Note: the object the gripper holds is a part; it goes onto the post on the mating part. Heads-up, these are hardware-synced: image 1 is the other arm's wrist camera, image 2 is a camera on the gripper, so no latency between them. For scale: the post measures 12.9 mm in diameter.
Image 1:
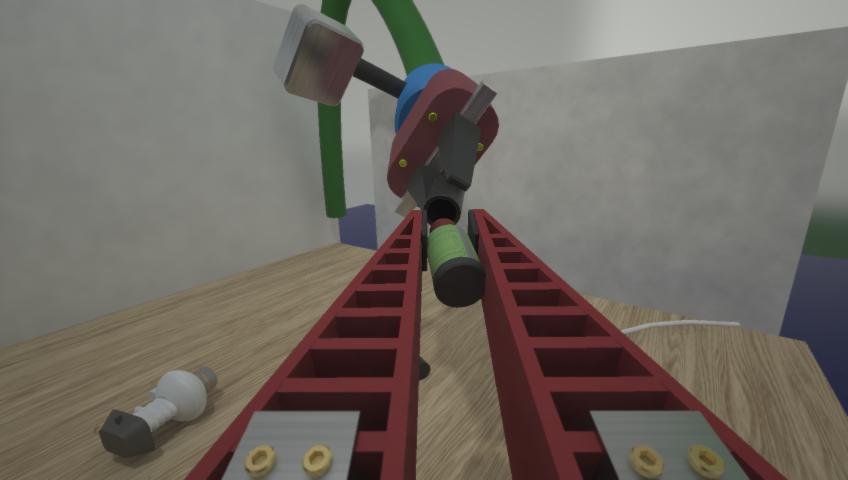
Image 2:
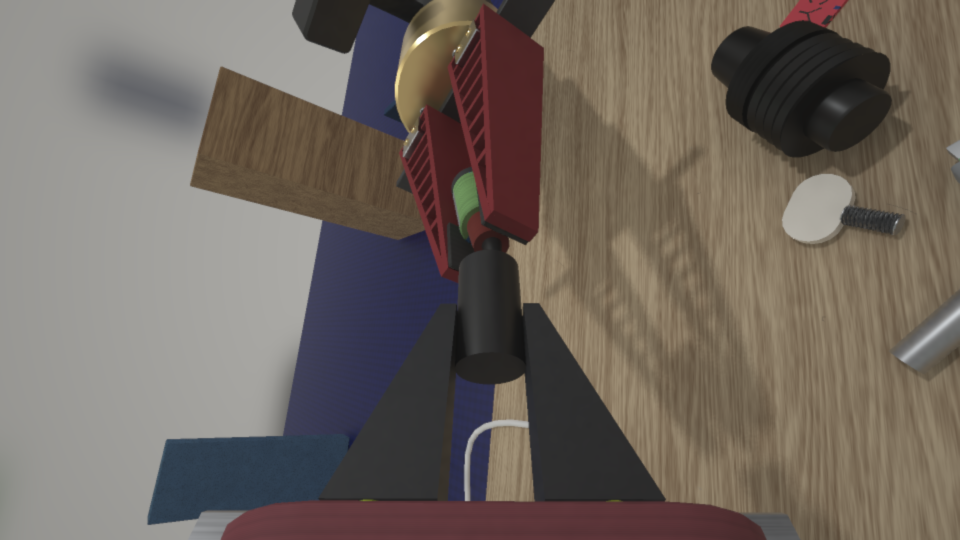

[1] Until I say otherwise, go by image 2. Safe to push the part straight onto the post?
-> Not yet. Swing the part's tail end 11 degrees right and 11 degrees towards the camera, pivoting on its leading end. Move the part 3 mm right and 1 mm away from the camera. Then guide it straight on.
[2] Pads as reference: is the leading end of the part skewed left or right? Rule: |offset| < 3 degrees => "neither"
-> neither
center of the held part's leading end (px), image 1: x=441, y=212
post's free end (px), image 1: x=440, y=222
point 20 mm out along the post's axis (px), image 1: x=434, y=205
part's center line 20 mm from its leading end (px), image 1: x=446, y=196
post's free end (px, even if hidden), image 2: x=496, y=260
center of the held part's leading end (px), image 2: x=488, y=268
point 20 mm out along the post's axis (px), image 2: x=509, y=304
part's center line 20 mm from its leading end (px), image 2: x=489, y=327
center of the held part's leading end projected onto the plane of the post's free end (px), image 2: x=486, y=259
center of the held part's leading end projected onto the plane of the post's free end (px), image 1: x=443, y=217
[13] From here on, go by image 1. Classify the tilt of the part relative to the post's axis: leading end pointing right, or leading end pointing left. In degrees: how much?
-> 15 degrees left
